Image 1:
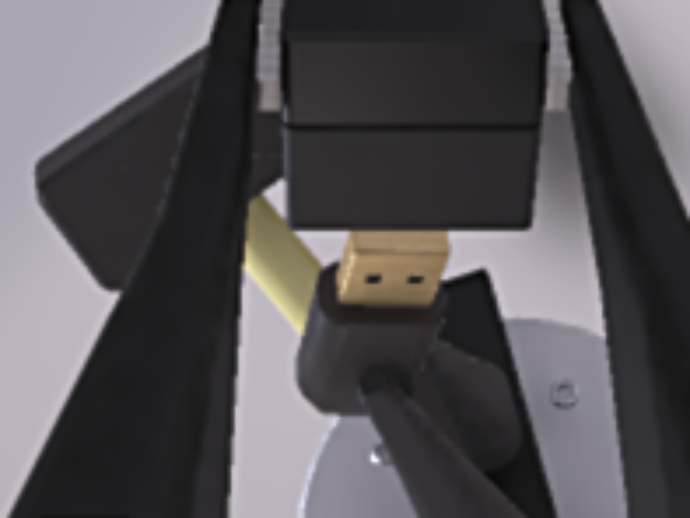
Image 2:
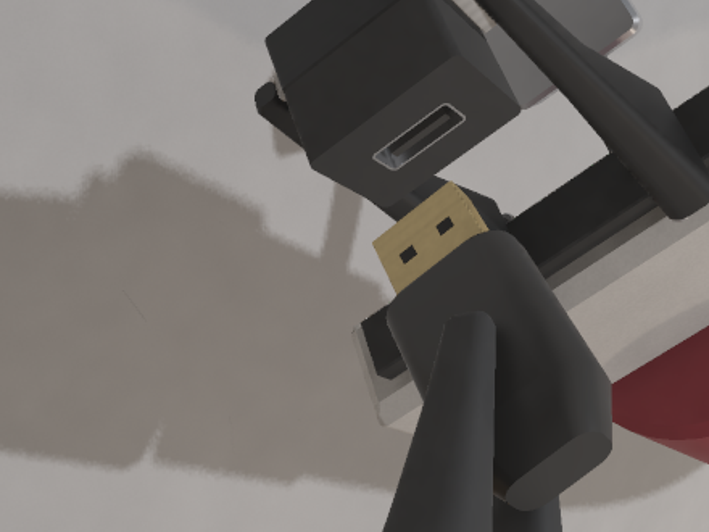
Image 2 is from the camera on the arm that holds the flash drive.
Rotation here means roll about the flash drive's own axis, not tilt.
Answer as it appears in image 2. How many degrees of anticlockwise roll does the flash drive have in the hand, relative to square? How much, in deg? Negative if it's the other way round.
+5

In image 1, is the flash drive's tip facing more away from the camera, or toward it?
toward
